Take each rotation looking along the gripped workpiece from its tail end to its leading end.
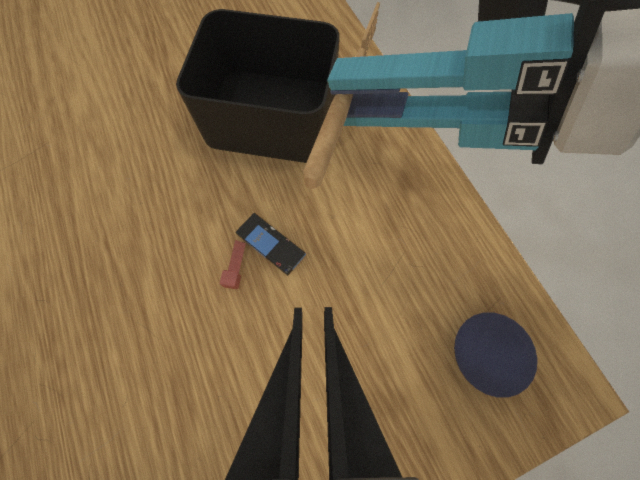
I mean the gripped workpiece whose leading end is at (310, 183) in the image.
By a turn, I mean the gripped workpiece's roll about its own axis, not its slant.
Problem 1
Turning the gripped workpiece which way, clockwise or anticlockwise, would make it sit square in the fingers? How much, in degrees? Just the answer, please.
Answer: 18.2 degrees clockwise

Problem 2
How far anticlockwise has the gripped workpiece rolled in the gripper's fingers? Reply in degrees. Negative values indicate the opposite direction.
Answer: +18.2
